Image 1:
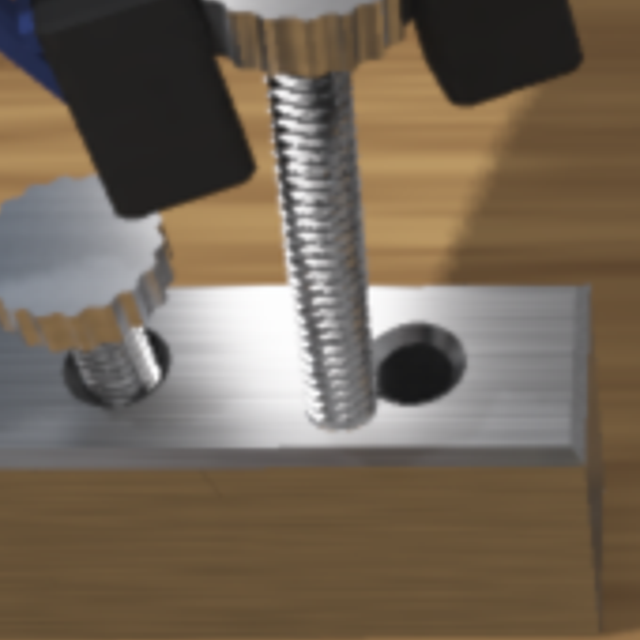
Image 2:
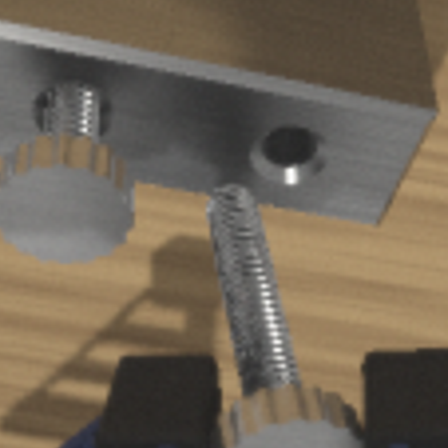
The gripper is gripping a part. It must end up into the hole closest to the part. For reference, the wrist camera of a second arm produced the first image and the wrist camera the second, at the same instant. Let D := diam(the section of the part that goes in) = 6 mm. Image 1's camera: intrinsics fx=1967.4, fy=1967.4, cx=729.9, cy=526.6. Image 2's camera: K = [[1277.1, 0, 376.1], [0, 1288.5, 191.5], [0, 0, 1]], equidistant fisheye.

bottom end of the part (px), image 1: (341, 408)
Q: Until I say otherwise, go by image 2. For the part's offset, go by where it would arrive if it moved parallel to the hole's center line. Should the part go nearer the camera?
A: Yes
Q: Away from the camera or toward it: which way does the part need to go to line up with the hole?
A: toward
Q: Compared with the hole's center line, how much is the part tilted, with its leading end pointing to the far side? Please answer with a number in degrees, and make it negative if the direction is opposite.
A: 9.1
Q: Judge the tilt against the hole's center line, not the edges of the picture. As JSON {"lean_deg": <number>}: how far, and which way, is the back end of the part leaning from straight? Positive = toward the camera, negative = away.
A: {"lean_deg": 9.1}
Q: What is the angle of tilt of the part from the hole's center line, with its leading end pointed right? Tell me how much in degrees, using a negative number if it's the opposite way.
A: -6.8
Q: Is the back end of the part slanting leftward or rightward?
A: It slants rightward.
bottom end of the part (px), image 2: (231, 205)
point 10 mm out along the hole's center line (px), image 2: (294, 221)
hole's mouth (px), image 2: (289, 155)
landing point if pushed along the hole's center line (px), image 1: (346, 428)
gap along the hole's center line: 0.003 m
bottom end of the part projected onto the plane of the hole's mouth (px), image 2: (230, 187)
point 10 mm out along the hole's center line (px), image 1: (397, 285)
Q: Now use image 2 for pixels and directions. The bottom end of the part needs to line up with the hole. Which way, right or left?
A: right
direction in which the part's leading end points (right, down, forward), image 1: [-0.07, 0.69, 0.72]
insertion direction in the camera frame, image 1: [-0.01, 0.55, 0.84]
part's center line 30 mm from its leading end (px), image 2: (273, 395)
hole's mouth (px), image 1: (413, 363)
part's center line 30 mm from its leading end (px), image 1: (310, 91)
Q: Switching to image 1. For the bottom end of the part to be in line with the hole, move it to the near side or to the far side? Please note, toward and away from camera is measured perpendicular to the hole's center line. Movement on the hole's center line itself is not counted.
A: far side
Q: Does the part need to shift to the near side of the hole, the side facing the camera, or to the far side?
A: far
